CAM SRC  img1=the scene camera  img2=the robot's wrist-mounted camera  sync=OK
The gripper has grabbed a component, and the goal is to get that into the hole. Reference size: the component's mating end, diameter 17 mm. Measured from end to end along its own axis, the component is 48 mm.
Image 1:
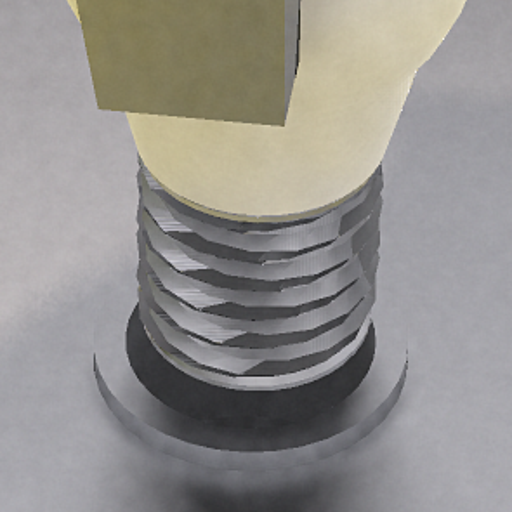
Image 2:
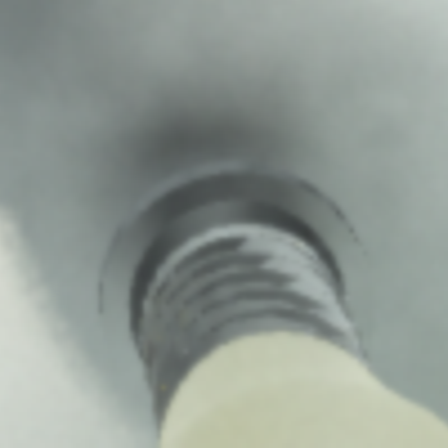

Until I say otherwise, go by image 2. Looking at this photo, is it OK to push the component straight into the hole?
Yes. It's lined up and straight, so guide it straight in.
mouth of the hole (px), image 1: [250, 338]
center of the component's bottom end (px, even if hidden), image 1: [256, 313]
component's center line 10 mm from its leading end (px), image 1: [259, 208]
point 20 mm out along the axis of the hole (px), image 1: [254, 122]
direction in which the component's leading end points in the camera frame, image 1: [0.01, 0.66, 0.75]
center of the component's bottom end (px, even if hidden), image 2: [242, 321]
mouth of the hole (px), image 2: [237, 308]
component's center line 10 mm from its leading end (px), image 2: [263, 393]
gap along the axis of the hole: 3 mm
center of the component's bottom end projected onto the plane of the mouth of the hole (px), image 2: [238, 303]
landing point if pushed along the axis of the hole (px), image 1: [255, 339]
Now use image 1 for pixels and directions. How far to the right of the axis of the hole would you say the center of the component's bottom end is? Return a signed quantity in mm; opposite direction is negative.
0
